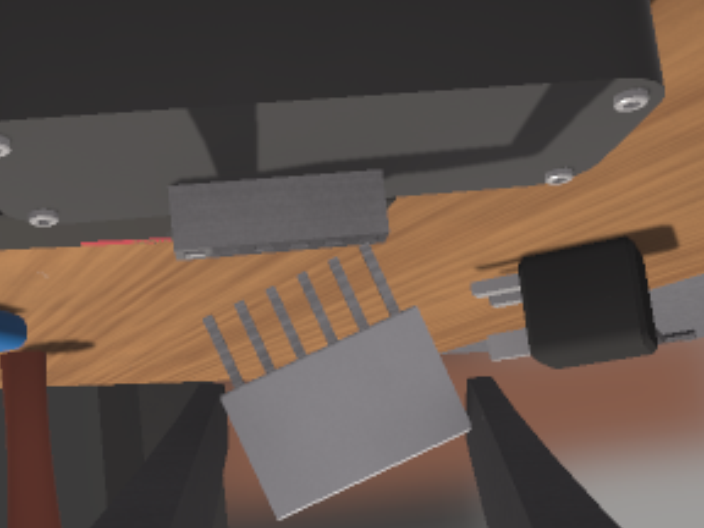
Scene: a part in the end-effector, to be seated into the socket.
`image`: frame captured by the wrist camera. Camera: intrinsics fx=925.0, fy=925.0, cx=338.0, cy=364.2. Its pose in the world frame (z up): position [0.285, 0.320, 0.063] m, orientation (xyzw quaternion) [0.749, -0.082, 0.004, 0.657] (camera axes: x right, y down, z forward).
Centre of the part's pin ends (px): (285, 280)
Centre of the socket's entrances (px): (282, 246)
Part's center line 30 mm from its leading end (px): (370, 463)
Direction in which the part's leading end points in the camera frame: [-0.42, -0.91, -0.04]
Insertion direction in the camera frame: [-0.11, -0.98, 0.14]
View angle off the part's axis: 86°
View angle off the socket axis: 75°
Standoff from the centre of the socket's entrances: 4.5 mm
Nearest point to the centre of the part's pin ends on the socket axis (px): (285, 276)
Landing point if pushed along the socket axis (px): (282, 251)

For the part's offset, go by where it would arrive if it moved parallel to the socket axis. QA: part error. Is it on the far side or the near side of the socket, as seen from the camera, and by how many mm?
Far side, 2.3 mm

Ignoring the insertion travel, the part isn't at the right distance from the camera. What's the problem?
It's too far from the camera.

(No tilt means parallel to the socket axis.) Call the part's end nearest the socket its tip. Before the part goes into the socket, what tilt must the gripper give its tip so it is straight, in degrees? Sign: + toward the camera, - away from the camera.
-9°

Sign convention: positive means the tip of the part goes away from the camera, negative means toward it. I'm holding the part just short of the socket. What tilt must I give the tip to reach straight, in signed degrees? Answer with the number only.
9

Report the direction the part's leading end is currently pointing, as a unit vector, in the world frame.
[-0.29, 0.20, -0.93]

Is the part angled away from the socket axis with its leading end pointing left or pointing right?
Left

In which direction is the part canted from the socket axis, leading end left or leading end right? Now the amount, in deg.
Left, 19°

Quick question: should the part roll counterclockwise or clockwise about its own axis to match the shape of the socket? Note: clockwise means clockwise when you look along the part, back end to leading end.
Clockwise

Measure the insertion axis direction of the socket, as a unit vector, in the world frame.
[0.00, 0.00, -1.00]

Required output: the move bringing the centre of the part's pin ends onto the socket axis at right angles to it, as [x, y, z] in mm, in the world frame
[0.5, 2.3, 0.0]

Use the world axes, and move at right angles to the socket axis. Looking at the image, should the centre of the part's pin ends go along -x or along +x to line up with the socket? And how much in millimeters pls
+x, 0.5 mm
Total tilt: 21°
